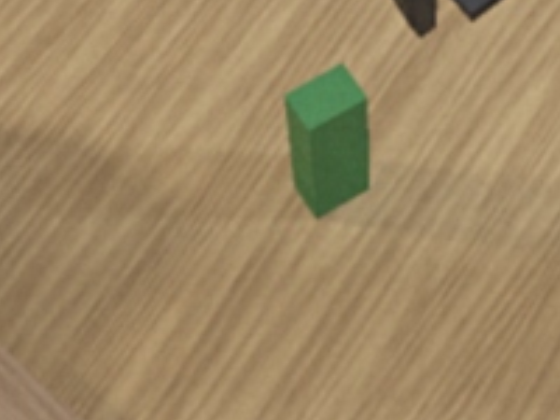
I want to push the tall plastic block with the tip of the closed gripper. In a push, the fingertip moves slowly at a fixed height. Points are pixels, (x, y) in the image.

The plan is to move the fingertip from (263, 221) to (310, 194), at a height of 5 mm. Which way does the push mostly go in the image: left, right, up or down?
right

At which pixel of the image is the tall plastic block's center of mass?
(329, 144)

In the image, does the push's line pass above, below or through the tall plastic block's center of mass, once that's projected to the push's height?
Through it

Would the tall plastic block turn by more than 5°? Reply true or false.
false
